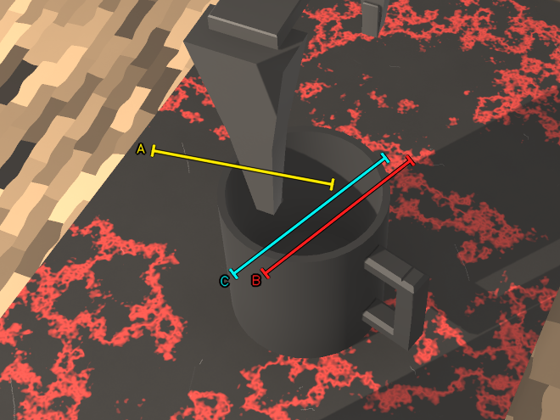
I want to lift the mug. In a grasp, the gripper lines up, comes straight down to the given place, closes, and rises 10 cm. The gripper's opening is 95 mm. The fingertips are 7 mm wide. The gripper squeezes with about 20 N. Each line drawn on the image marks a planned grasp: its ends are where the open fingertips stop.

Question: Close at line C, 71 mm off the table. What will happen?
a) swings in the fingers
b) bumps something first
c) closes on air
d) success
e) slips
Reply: d
